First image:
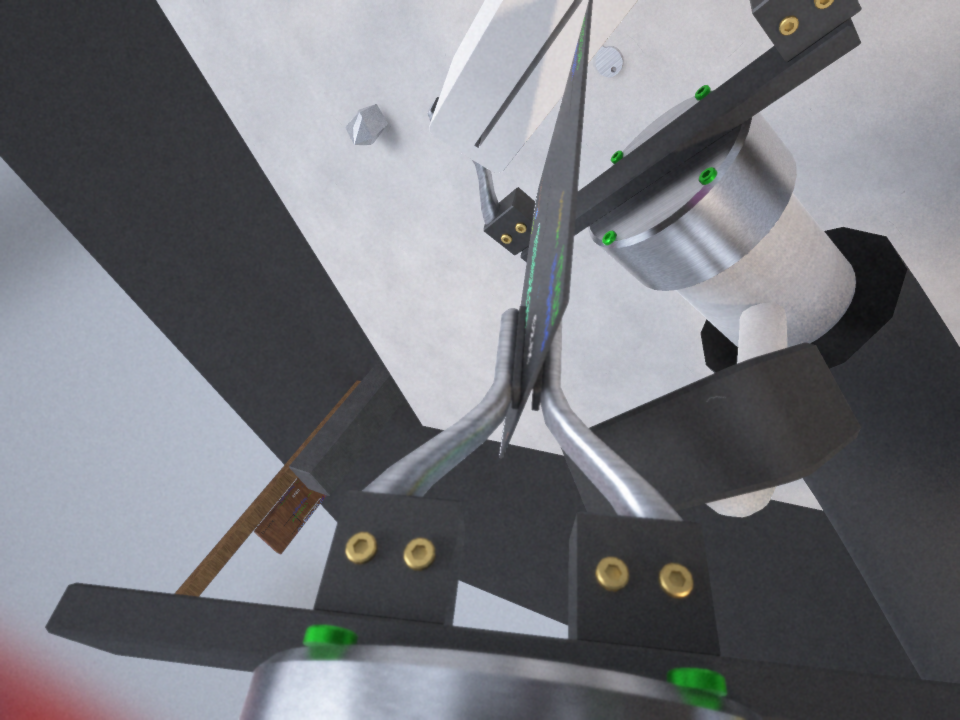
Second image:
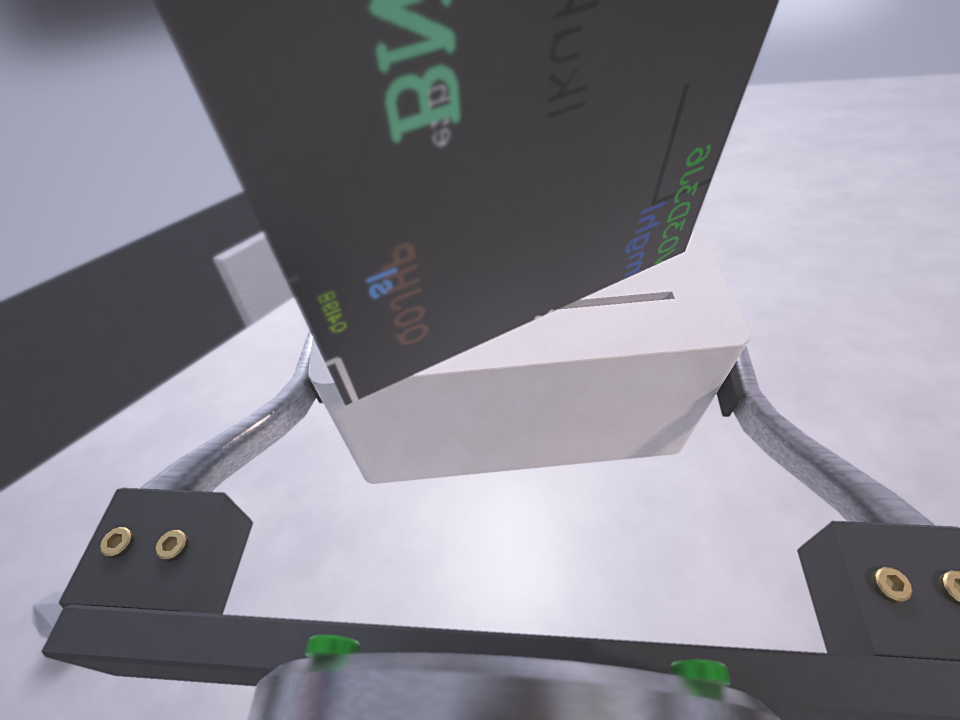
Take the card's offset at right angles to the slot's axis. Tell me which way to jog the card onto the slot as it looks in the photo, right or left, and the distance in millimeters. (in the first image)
Left, 10.1 millimeters

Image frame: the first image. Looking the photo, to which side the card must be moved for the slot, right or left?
Left

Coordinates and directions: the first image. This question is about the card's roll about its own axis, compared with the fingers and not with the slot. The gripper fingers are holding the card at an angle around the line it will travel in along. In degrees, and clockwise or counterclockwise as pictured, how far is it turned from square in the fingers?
9.4 degrees, clockwise

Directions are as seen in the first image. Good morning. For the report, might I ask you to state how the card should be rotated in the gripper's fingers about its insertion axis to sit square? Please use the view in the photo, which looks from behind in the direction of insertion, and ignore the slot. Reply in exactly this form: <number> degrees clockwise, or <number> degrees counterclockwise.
9.4 degrees counterclockwise

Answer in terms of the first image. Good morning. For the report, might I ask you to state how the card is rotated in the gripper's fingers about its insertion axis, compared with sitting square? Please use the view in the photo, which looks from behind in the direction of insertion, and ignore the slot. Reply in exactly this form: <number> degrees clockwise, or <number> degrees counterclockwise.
9.4 degrees clockwise

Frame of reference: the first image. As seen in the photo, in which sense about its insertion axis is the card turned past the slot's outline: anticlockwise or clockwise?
anticlockwise

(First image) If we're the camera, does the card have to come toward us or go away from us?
toward us

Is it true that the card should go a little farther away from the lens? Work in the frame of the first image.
No

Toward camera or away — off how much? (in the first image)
3.6 mm away from the camera.
